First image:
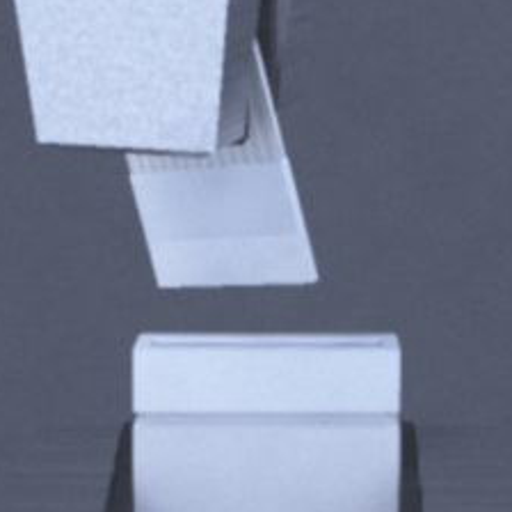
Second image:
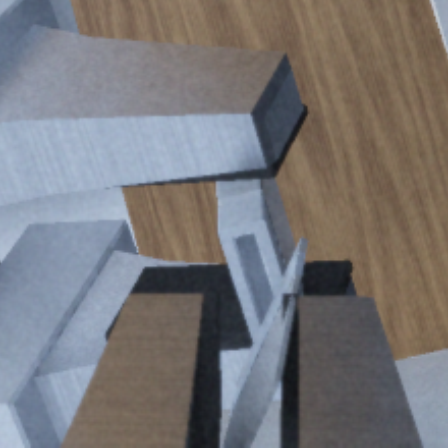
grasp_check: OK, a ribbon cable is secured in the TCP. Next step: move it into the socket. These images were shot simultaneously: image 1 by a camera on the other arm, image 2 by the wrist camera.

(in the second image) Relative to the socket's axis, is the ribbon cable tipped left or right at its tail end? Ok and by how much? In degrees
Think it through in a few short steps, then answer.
Tip at [273, 307]
20 mm back along its center line: [254, 393]
If it were straight, that would be at [283, 435]
The difference has a component of 25.9 px left
At about 10.76 px/mm, that's 25.9 / 10.76 = 2.4 mm
Its tail end leans asin(2.4 / 20) = 7° that way, so its tip points right
Answer: 7° left
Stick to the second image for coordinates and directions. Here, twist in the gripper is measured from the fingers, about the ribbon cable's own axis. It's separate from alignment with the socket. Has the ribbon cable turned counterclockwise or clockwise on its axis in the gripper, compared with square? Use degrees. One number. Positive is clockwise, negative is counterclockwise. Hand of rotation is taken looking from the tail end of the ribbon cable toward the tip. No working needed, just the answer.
23
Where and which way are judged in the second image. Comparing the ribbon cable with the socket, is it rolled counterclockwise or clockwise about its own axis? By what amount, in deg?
38° clockwise
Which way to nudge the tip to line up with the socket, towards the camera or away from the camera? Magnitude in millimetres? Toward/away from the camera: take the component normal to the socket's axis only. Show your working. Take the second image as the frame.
The second image: tip at [273, 307], socket at [266, 305]
The first image: tip at [235, 283], socket at [267, 342]
Let g be the gap along the axis, d the offset away from the second image's camera, and s the offset to the right in the second image
s ≈ 0.8 mm
In the second image it looks 0.3 mm out along the axis: 0.58 g + 0.82 d = 0.3
In the first image it looks 4.7 mm out along the axis: 0.97 g - 0.05 d + 0.23 s = 4.7
Solving: g = 4.5 mm, d = -2.8 mm
Answer: 2.8 mm away
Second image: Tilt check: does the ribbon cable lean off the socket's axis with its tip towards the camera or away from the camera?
Away
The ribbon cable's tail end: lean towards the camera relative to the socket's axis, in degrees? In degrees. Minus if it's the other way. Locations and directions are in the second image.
13
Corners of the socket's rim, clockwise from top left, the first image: [156, 338], [378, 338], [379, 345], [153, 345]
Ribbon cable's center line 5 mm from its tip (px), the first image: [220, 225]
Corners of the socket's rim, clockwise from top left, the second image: [234, 239], [254, 234], [296, 368], [277, 373]
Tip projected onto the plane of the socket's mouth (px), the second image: [271, 282]
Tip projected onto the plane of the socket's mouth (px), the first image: [235, 338]
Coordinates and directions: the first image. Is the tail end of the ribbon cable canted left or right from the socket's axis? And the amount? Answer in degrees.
14° left
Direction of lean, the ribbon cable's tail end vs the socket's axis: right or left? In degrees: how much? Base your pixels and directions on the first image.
14° left
